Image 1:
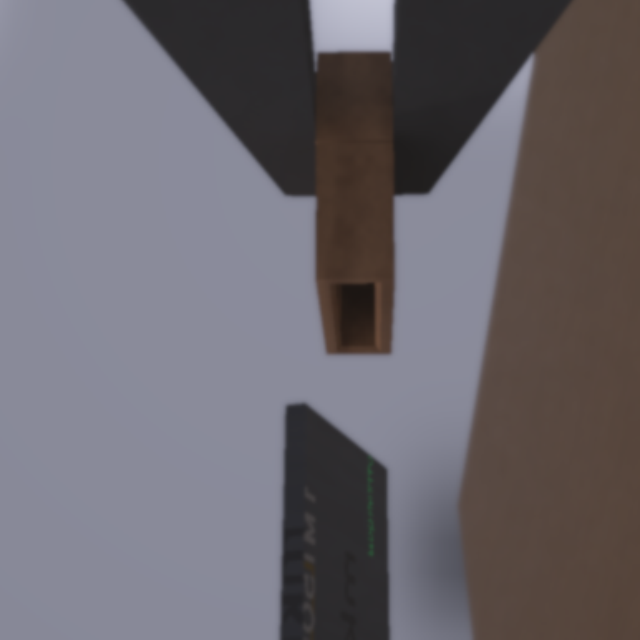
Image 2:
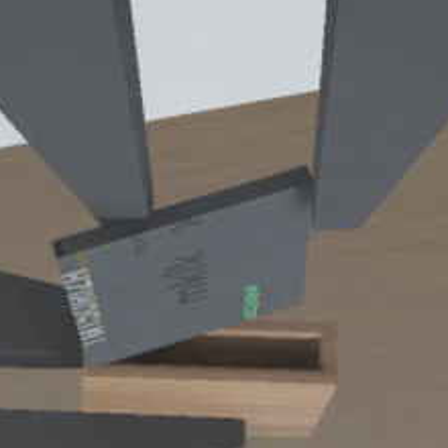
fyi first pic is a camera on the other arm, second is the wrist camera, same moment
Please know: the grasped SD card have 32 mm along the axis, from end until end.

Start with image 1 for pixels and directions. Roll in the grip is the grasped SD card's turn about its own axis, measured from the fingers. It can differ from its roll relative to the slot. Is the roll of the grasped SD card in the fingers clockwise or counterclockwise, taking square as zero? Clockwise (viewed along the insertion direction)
Counterclockwise
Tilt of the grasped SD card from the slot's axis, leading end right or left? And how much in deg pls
0 degrees
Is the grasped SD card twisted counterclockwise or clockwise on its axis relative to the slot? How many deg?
18 degrees counterclockwise
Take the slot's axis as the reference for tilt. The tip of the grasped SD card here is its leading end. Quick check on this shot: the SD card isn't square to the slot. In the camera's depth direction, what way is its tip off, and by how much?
Away from the camera, 6°
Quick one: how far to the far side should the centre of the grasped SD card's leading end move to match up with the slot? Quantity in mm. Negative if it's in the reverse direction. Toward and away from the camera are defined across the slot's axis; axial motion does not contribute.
2.8
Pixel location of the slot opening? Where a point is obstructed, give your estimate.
[357, 320]
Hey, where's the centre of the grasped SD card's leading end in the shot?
[340, 437]
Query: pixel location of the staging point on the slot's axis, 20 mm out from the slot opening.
[358, 519]
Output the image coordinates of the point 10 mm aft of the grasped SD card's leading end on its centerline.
[340, 541]
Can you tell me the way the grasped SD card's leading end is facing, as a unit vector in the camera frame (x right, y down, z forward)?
[-0.01, -0.88, 0.47]
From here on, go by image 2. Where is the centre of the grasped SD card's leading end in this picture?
[194, 327]
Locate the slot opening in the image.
[211, 349]
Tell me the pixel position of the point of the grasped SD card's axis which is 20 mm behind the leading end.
[187, 260]
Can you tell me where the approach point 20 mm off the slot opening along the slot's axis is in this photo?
[226, 289]
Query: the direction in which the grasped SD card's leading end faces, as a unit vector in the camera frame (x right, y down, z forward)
[0.02, 0.41, 0.91]
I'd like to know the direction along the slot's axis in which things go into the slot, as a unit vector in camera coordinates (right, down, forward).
[-0.08, 0.41, 0.91]
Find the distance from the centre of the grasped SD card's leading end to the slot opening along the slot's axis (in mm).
12.5
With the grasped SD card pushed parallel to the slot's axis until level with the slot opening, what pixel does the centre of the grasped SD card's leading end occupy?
[186, 362]
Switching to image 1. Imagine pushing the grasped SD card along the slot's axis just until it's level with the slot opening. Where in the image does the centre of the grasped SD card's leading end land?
[340, 313]
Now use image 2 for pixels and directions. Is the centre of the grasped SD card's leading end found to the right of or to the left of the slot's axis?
Left
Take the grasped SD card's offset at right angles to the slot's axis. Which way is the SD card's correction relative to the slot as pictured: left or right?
Right
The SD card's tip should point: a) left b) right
a
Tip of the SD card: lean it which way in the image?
Left
